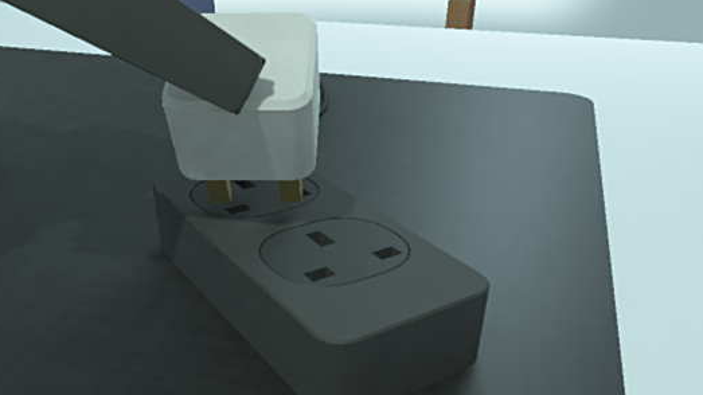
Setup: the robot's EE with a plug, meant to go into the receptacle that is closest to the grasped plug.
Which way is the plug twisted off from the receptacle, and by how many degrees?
Clockwise, 35°
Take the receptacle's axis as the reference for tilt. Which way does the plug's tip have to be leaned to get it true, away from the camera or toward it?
Toward
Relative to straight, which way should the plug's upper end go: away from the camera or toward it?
Its upper end should go away from the camera.
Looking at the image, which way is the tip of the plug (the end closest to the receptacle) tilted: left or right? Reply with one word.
right
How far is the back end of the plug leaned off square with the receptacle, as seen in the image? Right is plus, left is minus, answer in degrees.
-4°
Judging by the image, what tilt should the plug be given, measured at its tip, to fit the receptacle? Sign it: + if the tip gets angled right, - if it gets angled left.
-4°
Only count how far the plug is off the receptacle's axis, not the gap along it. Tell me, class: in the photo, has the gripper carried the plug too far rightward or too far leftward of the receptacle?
It has carried it too far rightward.
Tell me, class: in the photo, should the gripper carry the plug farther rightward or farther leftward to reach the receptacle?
It should carry it farther leftward.
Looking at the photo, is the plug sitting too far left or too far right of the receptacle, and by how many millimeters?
Too far right, 1.6 mm
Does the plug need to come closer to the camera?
No.
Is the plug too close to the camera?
Yes.
